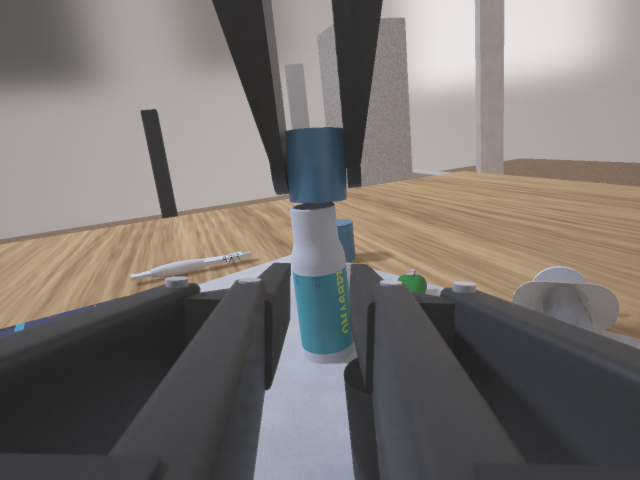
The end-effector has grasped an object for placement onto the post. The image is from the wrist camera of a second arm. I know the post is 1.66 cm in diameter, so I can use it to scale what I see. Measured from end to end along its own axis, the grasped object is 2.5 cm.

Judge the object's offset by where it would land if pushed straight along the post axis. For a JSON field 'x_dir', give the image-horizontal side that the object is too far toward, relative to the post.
right
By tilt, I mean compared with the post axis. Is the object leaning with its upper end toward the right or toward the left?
Its upper end is leaning toward the right.
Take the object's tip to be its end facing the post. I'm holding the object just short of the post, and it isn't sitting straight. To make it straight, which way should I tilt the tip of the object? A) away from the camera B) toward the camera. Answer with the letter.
A
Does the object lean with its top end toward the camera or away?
away
